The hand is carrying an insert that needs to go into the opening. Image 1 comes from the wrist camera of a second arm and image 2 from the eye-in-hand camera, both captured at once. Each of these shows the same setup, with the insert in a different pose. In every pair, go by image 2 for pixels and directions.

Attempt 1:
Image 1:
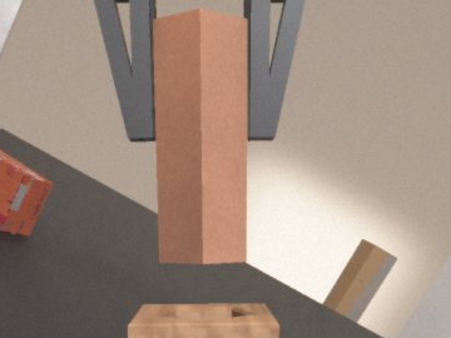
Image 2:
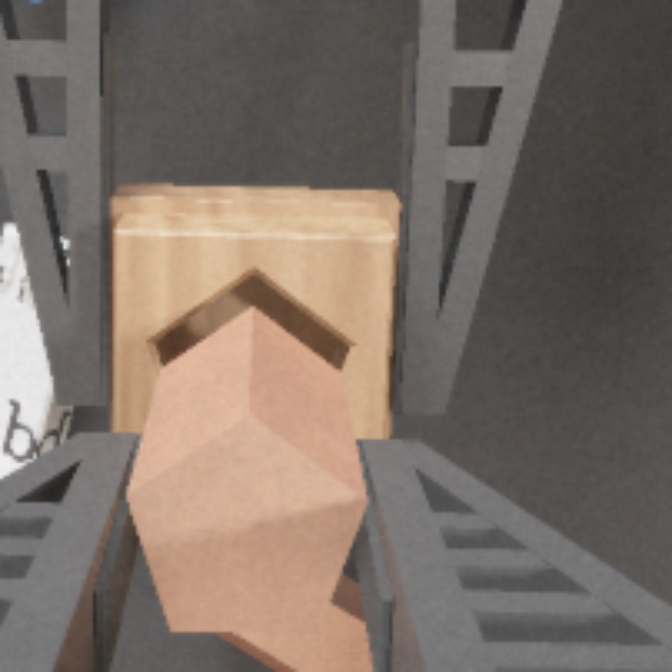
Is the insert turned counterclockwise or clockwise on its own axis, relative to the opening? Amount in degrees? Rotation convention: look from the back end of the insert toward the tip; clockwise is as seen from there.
0.0°

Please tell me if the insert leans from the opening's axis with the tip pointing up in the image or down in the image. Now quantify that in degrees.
0.0°

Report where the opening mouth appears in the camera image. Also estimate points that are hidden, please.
(251, 377)

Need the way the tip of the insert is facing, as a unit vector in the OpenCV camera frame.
[0.01, -0.29, 0.96]

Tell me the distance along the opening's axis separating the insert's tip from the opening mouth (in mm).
10.3 mm

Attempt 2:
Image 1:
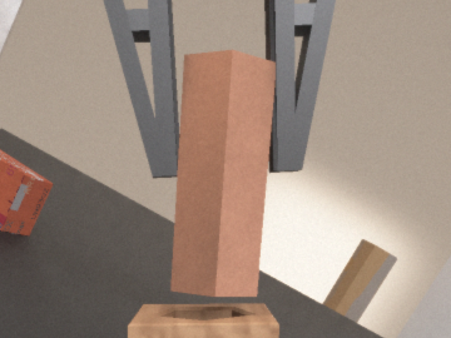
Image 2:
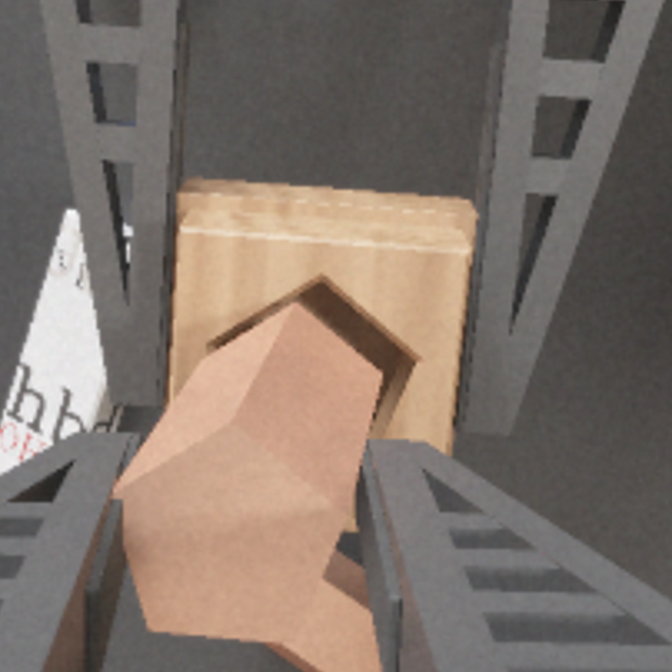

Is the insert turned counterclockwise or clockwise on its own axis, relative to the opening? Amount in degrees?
counterclockwise, 1.1°

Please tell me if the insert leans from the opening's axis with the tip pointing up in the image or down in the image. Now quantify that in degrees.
up, 0.9°

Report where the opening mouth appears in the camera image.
(312, 387)

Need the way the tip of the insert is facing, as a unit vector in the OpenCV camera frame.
[0.13, -0.31, 0.94]

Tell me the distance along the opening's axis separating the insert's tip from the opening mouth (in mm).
4.0 mm
